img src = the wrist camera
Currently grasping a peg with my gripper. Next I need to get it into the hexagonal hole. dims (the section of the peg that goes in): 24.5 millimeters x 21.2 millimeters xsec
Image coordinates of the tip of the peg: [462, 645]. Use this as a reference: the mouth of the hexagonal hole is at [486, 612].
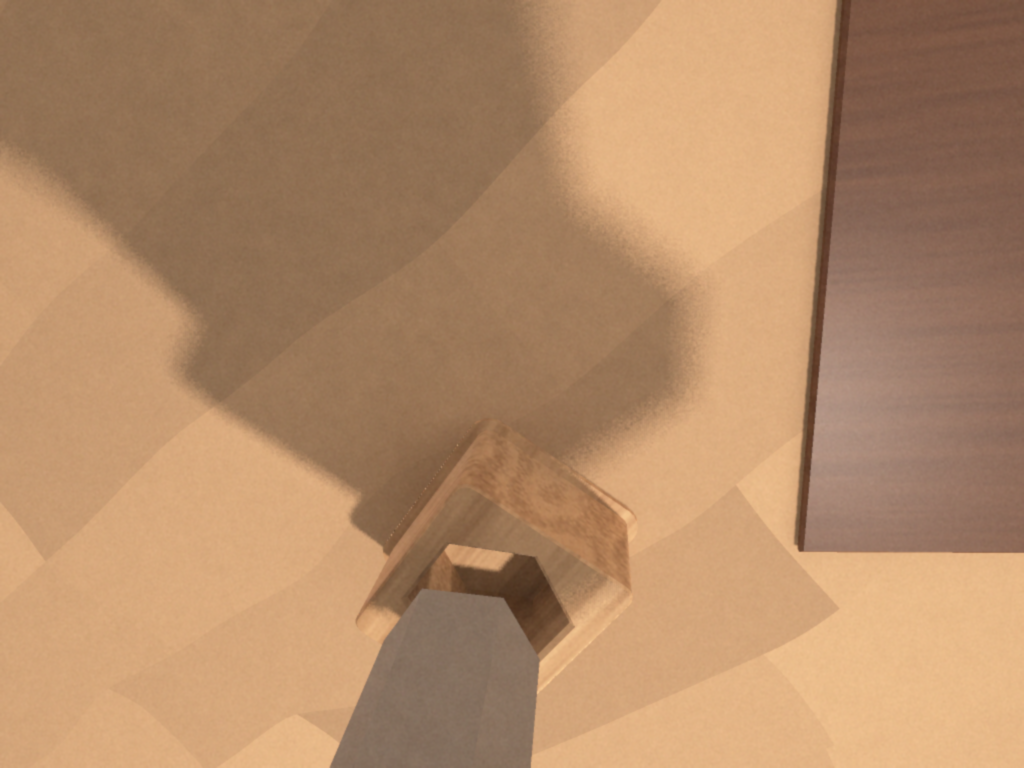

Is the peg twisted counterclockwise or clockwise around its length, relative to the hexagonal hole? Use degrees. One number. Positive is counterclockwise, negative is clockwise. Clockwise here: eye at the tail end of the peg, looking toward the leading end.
1
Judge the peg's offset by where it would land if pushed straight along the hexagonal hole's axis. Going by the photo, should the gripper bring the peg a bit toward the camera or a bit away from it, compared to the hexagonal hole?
A bit away from the camera, 0.9 mm.
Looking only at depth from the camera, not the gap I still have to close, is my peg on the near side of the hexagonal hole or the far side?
It's on the near side.
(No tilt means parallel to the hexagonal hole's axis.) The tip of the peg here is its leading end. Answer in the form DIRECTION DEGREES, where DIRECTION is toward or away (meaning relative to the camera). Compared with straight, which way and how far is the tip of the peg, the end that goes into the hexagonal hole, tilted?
away 2
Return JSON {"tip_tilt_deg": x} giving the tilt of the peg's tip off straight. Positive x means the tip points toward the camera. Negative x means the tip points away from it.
{"tip_tilt_deg": -2}
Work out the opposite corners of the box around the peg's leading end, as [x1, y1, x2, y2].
[396, 591, 529, 695]
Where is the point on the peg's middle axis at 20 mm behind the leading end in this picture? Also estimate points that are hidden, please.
[431, 765]
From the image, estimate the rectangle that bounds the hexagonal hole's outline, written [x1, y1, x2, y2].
[410, 548, 565, 672]
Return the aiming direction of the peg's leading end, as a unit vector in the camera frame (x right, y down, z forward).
[0.11, -0.32, 0.94]
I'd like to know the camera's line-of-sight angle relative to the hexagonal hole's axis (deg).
43 deg
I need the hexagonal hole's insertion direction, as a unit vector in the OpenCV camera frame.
[0.14, -0.35, 0.93]
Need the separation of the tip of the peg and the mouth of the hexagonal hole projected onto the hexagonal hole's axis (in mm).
9.0 mm
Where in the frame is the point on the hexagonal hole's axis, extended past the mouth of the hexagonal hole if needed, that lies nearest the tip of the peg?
[476, 653]
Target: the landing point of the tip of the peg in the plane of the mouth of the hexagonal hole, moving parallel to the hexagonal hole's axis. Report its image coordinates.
[473, 604]
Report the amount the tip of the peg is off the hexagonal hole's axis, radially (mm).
2.6 mm
